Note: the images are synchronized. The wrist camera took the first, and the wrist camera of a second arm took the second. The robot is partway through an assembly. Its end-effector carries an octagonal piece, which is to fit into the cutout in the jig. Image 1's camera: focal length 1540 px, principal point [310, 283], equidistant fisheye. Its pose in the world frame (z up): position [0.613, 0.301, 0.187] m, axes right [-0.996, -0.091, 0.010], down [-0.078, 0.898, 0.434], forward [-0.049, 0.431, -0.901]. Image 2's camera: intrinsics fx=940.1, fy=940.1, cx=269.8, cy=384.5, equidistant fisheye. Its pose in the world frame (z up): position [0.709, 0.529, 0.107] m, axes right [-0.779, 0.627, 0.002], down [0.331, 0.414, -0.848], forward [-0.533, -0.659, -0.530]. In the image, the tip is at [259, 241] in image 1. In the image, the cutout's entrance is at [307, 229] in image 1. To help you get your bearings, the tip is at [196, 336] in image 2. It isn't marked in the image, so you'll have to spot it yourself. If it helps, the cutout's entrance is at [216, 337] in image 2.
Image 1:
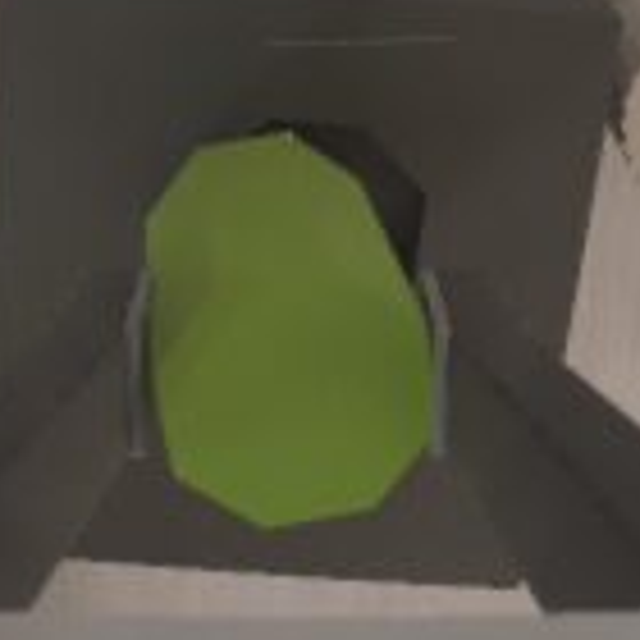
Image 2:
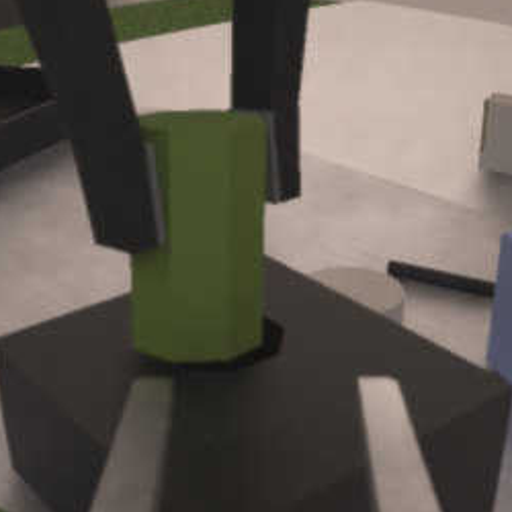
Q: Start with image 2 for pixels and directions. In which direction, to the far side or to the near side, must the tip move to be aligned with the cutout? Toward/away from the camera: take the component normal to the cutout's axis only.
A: far side
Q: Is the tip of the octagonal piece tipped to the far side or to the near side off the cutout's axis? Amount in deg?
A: near side, 7°
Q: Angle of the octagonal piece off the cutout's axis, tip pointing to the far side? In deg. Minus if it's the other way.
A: -7
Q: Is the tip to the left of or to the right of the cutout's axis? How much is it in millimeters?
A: left, 4.4 mm
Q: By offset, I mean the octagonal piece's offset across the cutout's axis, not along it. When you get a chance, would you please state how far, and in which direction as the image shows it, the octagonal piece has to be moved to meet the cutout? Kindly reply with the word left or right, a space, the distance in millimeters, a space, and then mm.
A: right 4.4 mm
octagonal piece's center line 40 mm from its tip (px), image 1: [291, 372]
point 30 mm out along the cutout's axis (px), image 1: [309, 338]
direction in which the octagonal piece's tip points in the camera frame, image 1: [-0.11, -0.36, 0.93]
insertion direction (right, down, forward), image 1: [-0.01, -0.43, 0.90]
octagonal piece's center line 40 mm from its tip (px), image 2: [195, 153]
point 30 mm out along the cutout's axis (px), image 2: [212, 210]
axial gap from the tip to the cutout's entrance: 2.7 mm
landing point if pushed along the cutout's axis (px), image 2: [196, 347]
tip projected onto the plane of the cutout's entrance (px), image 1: [260, 233]
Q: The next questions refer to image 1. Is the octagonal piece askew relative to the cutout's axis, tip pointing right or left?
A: left
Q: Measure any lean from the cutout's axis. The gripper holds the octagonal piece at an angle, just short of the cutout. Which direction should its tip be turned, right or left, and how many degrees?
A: Right, 6 degrees
